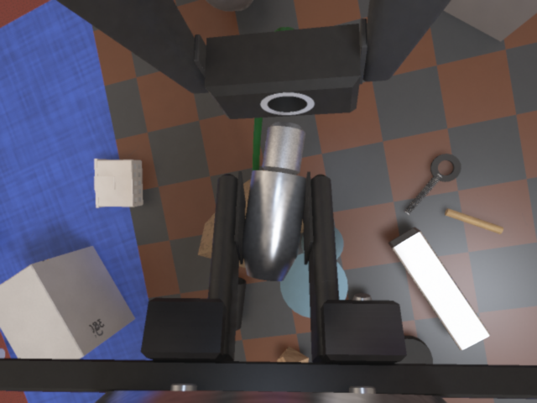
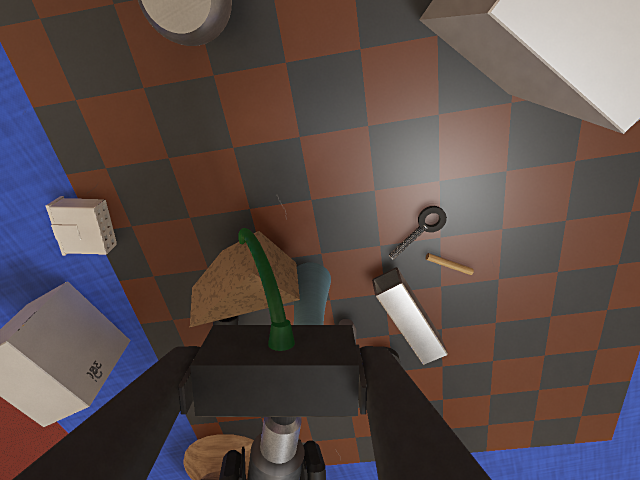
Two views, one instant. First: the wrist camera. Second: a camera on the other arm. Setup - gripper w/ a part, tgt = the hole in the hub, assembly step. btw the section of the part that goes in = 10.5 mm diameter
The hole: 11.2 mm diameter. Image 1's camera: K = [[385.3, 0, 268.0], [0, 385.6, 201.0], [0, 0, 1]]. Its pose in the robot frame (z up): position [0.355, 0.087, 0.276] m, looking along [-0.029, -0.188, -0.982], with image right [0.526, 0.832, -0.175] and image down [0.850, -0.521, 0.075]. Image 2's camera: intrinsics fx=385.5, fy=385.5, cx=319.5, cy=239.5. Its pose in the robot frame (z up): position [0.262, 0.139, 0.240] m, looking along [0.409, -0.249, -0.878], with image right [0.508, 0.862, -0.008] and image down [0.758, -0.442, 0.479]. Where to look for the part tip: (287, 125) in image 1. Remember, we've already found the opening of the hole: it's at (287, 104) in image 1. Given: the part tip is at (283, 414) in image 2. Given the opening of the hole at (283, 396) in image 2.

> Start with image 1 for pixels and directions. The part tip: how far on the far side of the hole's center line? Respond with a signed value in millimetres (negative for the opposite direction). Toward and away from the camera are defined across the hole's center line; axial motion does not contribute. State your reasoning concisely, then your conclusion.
Image 1: leading end at (287, 125), hole at (287, 104)
Image 2: leading end at (283, 414), hole at (283, 396)
Let g be the gap along the axis, d the offset away from image 1's camera, and s the offset to the right in image 1
s ≈ 0.0 mm
In image 1 it looks 5.6 mm out along the axis: 0.92 g + 0.4 d = 5.6
In image 2 it looks 4.6 mm out along the axis: 0.8 g - 0.6 d - 0.01 s = 4.6
Solving: g = 6.0 mm, d = 0.3 mm
Answer: +0.3
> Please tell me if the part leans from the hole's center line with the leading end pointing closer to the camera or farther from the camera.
closer
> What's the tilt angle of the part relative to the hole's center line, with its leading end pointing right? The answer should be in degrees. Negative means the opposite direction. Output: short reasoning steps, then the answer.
Leading end at (287, 125)
30 mm back along its center line: (271, 233)
If it were straight, that would be at (287, 234)
The difference has a component of 15.6 px left
At about 3.72 px/mm, that's 15.6 / 3.72 = 4.2 mm
Its tail end leans asin(4.2 / 30) = 8° that way, so its leading end points right
Answer: +8
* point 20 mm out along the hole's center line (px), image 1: (287, 174)
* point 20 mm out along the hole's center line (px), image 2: (284, 456)
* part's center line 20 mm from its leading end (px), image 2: (275, 465)
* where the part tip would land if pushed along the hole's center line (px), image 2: (283, 395)
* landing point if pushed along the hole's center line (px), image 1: (287, 104)
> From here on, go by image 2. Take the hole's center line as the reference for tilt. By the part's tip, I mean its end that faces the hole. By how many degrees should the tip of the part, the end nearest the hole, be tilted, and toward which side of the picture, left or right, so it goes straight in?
8° to the left
